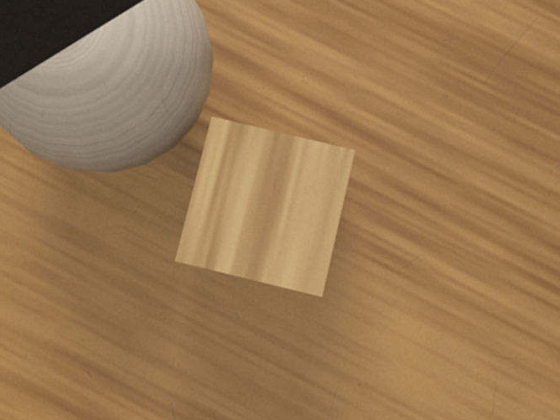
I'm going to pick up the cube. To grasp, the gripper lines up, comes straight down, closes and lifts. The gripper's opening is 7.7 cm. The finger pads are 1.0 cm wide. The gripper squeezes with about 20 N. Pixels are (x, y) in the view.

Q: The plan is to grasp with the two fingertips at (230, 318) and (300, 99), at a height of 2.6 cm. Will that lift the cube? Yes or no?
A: Yes
